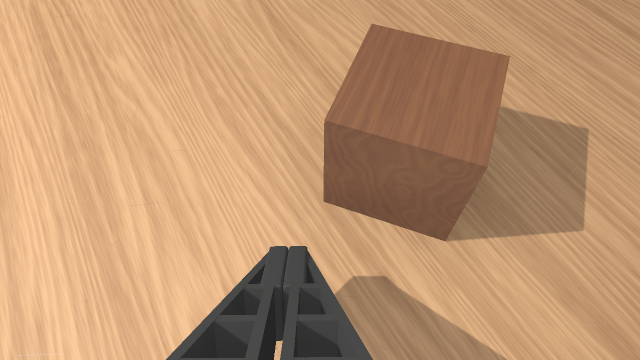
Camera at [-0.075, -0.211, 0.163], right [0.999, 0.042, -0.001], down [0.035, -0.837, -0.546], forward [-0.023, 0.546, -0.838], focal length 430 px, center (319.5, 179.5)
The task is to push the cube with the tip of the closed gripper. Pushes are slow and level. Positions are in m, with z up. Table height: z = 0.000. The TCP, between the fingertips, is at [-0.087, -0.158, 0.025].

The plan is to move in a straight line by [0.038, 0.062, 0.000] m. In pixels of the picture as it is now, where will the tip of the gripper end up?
[393, 130]

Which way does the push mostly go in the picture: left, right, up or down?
up

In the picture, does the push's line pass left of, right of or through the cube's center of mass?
Left of it

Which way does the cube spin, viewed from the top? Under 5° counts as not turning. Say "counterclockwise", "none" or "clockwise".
clockwise
